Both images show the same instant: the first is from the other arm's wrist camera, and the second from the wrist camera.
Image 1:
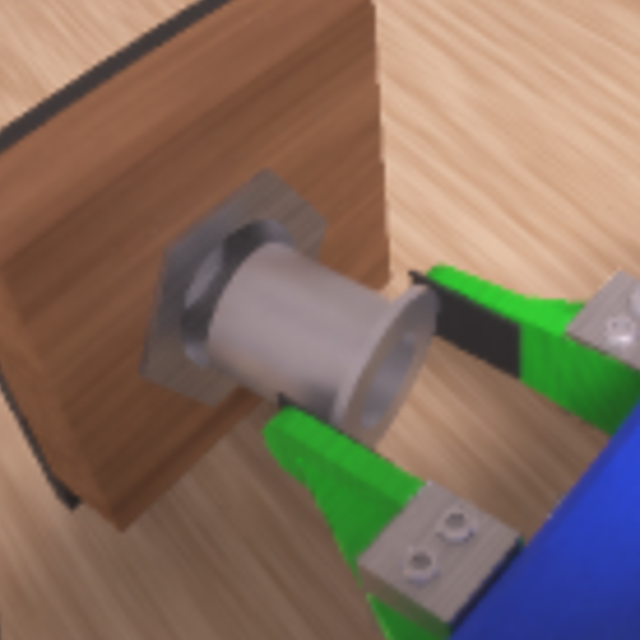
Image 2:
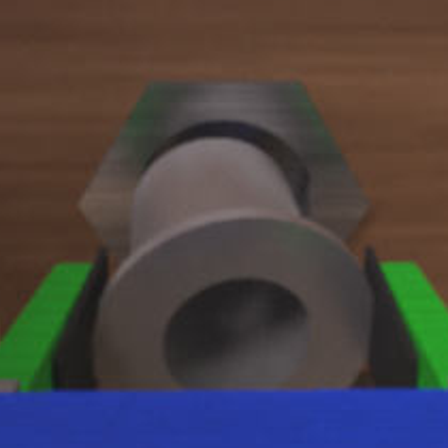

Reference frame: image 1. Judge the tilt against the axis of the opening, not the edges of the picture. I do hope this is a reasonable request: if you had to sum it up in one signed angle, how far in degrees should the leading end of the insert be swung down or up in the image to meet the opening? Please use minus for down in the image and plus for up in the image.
+4°
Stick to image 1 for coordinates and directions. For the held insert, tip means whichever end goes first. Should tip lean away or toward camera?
away
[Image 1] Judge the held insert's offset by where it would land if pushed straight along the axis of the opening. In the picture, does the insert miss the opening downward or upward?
It misses downward in the picture.
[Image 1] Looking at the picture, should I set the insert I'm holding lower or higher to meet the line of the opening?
higher
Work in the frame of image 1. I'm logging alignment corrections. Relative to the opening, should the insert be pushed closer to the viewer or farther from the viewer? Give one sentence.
It should be pushed farther from the viewer.
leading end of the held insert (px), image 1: (249, 307)
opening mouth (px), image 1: (240, 295)
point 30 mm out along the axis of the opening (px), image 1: (365, 372)
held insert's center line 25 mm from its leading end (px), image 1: (367, 370)
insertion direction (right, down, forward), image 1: [-0.80, -0.45, 0.41]
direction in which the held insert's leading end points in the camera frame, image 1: [-0.87, -0.43, 0.24]
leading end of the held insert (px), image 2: (212, 210)
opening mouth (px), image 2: (225, 205)
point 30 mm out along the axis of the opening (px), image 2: (220, 309)
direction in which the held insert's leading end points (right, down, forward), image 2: [-0.17, -0.34, 0.93]
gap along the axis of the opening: 4.4 mm
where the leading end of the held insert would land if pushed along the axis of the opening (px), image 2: (213, 198)
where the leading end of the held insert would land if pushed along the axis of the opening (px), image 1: (232, 296)
